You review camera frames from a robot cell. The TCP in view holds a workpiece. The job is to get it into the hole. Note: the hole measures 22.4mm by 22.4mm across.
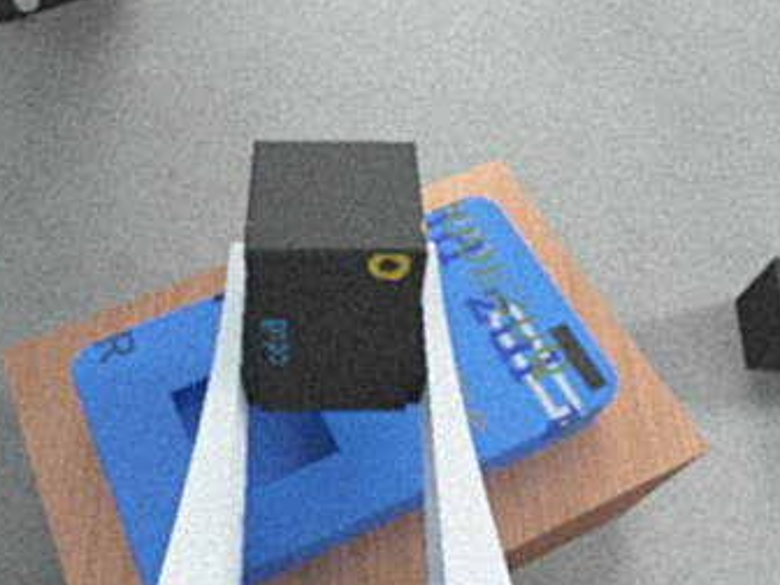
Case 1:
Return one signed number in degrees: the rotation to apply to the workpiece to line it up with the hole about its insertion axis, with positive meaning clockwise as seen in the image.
-25

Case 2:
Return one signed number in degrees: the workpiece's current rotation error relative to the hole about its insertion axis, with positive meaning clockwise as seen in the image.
25

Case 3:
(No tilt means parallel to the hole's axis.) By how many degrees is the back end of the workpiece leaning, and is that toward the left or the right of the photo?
2°, toward the right.

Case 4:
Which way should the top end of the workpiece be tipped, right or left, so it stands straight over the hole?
It should be tipped left.

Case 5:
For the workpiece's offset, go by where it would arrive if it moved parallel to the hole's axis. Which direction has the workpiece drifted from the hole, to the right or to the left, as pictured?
It has drifted to the right.

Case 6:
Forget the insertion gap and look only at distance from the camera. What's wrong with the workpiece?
Too far from the camera.

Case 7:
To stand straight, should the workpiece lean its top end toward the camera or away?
toward
